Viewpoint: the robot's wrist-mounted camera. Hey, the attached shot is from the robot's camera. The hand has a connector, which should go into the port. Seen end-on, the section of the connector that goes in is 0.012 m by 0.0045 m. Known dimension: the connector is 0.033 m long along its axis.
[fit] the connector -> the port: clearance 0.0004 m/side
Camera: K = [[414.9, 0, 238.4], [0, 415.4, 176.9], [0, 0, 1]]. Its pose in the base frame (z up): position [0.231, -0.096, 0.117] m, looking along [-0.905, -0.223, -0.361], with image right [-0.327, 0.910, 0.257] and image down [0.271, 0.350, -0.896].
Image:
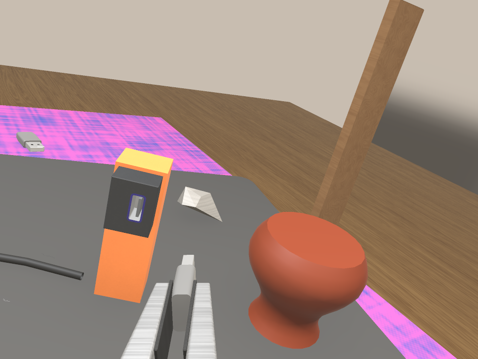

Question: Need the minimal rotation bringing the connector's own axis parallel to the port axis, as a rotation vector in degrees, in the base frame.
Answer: [-3, 7, 0]
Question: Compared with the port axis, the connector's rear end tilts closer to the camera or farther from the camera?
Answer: Closer
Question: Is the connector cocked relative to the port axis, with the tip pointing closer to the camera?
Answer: No
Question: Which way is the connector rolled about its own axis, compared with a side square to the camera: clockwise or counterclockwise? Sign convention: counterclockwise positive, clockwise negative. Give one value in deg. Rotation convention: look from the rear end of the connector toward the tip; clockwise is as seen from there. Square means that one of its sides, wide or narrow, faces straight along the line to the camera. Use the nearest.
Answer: 10.2
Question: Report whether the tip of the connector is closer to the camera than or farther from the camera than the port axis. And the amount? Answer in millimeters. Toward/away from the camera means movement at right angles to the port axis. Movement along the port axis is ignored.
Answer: 5.9 mm farther
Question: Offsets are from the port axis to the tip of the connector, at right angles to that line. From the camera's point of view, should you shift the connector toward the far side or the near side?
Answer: The near side
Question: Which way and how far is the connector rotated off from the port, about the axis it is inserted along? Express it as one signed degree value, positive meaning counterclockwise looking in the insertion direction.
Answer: +14.9°
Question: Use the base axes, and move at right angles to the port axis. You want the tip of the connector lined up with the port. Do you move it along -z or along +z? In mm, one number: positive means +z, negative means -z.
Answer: 7.9
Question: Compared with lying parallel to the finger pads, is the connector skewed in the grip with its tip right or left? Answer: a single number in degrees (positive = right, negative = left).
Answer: -2.3
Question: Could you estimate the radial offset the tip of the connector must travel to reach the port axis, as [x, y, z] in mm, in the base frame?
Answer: [10.3, -27.4, 7.9]
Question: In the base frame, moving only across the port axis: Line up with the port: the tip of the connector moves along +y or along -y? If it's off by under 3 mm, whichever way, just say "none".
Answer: -y
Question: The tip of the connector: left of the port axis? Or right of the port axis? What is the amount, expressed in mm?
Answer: 29.7 mm right
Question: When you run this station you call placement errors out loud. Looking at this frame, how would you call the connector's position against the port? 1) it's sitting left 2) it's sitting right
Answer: 2
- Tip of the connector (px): (189, 267)
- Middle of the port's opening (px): (136, 208)
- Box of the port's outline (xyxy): [128, 194, 144, 221]
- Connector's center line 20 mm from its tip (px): (185, 292)
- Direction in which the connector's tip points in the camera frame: [-0.04, -0.26, 0.96]
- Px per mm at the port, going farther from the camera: 1.9
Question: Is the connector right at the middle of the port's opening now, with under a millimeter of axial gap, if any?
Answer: No
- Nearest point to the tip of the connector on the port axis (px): (122, 236)
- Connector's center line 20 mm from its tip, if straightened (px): (184, 298)
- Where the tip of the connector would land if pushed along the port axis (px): (194, 236)
